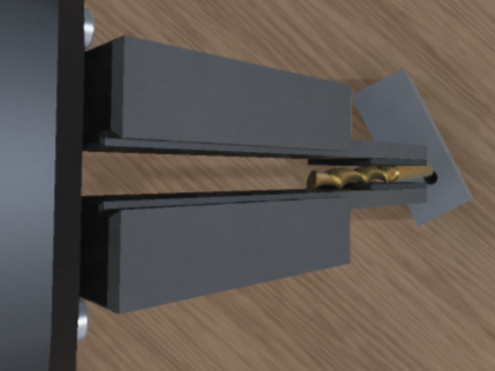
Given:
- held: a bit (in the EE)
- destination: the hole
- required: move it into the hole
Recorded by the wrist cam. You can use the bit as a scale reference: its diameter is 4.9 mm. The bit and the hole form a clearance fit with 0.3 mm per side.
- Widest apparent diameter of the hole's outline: 15 px
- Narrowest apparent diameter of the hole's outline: 14 px
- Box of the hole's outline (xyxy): [423, 170, 437, 184]
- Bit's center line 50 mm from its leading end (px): [359, 176]
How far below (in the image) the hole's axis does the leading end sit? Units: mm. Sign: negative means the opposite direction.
-2.9
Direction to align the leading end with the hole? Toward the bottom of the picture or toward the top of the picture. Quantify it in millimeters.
Down, 2.9 mm
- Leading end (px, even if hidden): [427, 169]
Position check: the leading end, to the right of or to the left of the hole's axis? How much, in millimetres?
Left, 0.7 mm
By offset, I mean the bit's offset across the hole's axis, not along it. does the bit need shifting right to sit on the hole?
yes
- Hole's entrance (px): [430, 177]
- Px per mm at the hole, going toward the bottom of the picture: 2.7
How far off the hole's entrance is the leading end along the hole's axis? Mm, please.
Unclear when looking along the axis: about 0 to 17 mm. A side view would settle it.
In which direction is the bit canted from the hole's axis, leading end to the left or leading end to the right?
Right
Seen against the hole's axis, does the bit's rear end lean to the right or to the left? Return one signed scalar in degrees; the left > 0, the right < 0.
13
